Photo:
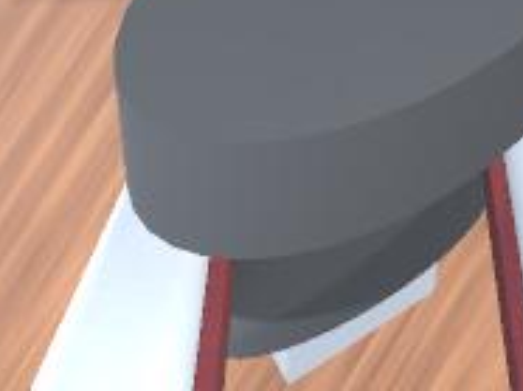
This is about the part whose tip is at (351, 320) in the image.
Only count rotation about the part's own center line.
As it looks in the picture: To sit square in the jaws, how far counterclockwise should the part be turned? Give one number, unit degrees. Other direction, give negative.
-31

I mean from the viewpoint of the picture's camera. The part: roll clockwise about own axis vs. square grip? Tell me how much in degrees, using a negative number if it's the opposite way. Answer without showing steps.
-31

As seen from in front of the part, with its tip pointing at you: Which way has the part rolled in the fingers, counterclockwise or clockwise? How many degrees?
Clockwise, 31 deg

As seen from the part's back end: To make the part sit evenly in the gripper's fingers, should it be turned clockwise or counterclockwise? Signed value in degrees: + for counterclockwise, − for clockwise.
-31
